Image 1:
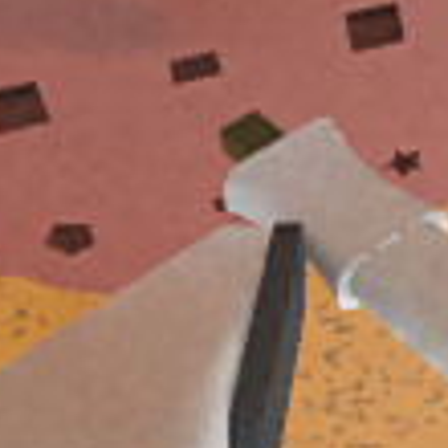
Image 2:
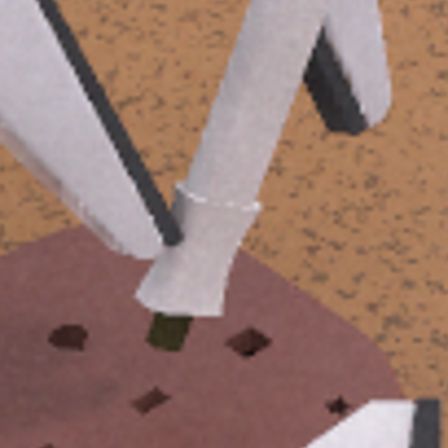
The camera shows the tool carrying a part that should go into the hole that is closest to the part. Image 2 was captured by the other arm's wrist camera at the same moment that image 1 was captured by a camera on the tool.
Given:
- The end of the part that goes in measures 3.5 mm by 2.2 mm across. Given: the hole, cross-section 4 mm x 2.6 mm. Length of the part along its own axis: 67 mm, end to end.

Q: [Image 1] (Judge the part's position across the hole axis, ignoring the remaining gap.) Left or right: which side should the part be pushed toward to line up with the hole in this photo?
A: left
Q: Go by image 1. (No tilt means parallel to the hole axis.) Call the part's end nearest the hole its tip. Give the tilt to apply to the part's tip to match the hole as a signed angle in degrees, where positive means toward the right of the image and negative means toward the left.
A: +31.1°
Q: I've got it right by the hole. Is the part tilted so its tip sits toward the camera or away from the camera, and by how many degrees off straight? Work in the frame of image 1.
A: Tip away from the camera, 2.0°
